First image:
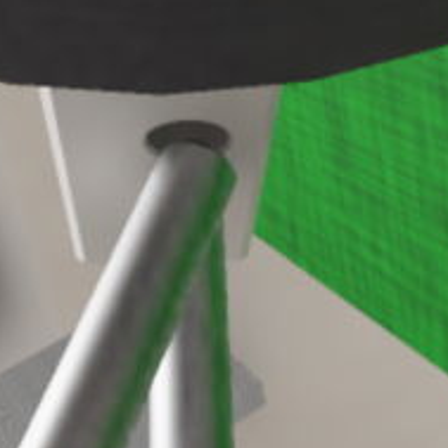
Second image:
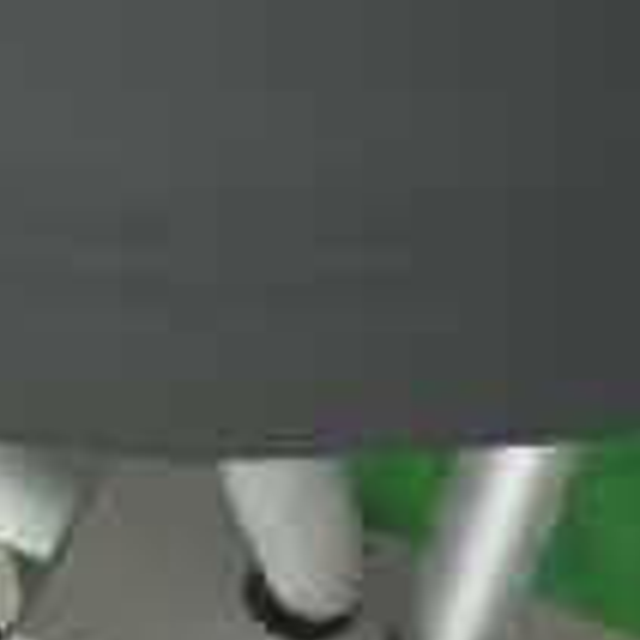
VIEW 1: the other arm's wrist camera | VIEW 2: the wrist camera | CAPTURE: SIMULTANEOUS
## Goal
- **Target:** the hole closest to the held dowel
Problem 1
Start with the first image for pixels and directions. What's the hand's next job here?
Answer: Swing the held dowel's rear end 23° right and 6° to the far side, pivoting on its tip. Shift the held dowel 1.6 mm left and 0.8 mm to the near side. Then guide it straight in.
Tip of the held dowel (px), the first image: (204, 156)
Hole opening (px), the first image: (187, 141)
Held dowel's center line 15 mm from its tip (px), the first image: (145, 289)
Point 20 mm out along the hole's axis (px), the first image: (193, 346)
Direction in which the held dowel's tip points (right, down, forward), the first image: [0.38, -0.71, 0.59]
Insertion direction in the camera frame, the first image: [-0.02, -0.82, 0.57]
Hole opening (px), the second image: (302, 592)
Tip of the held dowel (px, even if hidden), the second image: (321, 570)
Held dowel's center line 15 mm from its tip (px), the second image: (303, 518)
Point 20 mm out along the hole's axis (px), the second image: (343, 433)
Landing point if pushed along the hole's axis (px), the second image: (318, 579)
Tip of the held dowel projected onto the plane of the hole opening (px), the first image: (203, 144)
